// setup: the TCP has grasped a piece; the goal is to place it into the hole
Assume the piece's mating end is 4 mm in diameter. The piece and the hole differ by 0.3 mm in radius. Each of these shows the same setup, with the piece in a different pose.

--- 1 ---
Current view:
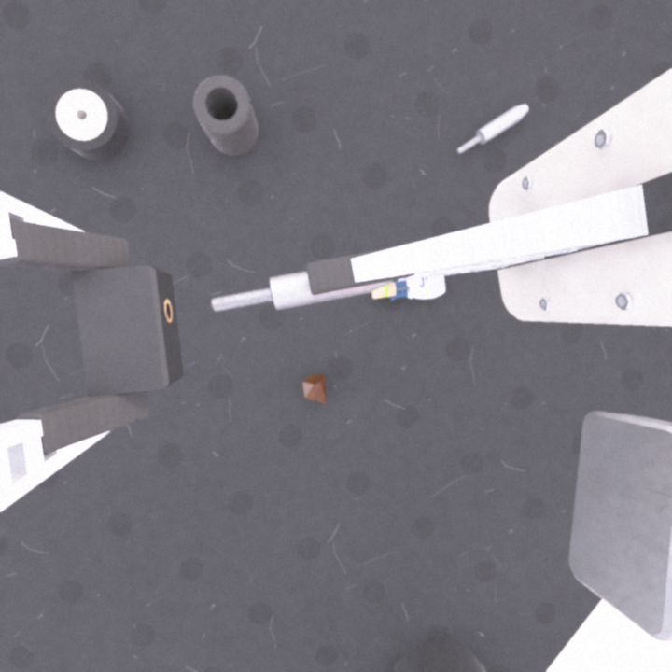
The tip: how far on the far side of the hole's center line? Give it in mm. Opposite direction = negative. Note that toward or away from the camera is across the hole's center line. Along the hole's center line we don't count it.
3

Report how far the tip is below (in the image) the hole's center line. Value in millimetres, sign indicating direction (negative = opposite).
0

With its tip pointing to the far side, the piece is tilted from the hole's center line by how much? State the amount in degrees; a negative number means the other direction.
3.8

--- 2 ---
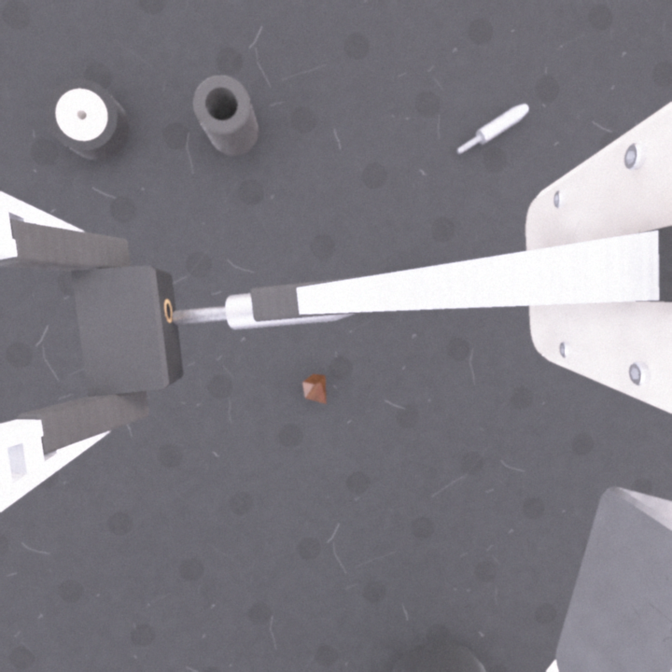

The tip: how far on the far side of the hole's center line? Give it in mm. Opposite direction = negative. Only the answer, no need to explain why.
3

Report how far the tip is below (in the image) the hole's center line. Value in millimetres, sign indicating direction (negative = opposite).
2

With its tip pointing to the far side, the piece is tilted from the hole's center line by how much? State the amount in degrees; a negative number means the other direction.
17.2

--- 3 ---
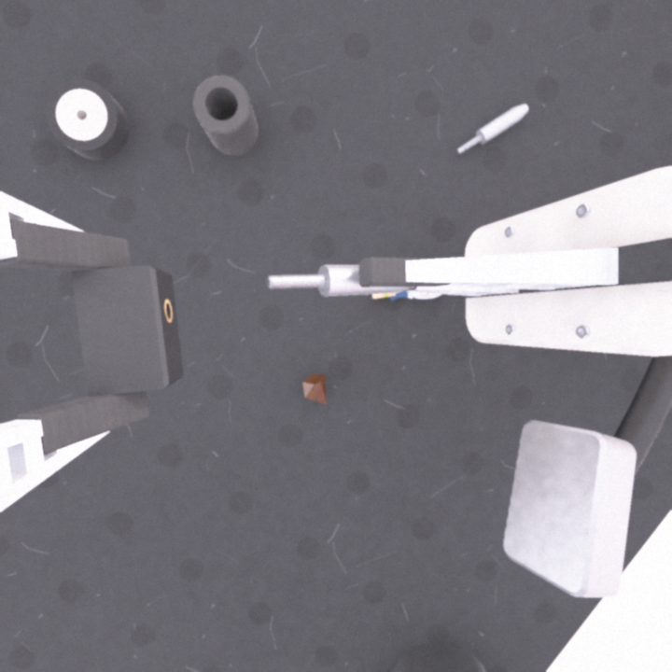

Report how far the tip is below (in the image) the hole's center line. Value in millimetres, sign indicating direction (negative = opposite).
-6

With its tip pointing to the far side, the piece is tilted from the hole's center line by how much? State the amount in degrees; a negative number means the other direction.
-19.4

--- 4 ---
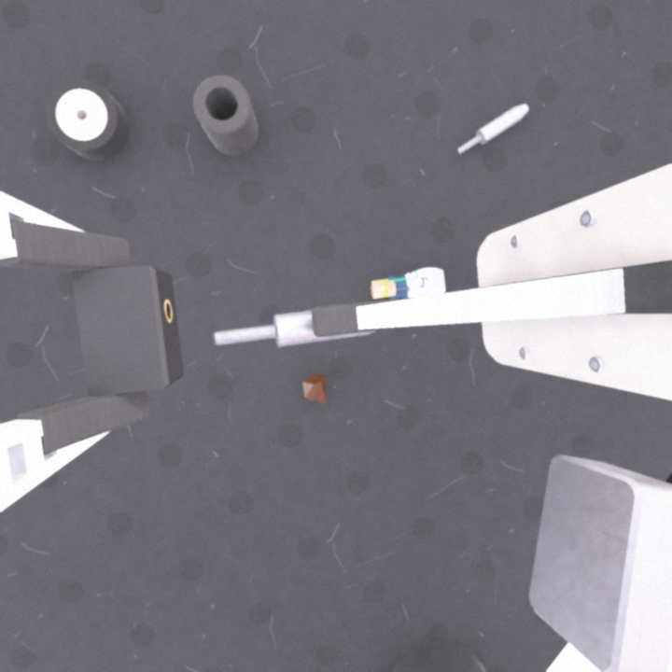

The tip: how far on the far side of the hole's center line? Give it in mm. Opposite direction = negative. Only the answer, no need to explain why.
0

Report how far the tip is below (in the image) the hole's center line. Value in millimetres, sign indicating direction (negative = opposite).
9

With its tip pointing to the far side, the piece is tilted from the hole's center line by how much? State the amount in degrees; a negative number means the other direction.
-7.5
